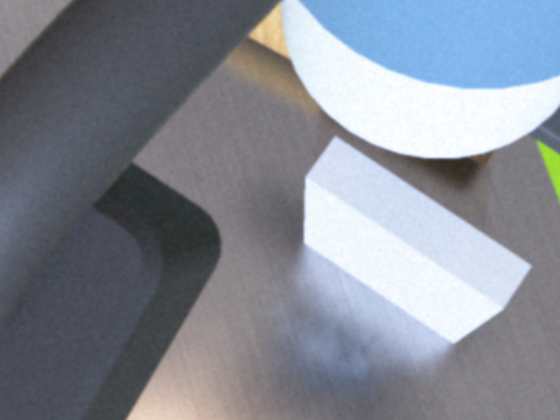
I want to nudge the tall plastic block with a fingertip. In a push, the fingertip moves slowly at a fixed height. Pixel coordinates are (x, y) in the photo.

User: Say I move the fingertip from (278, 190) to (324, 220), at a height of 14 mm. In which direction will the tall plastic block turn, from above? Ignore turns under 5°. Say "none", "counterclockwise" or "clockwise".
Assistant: none
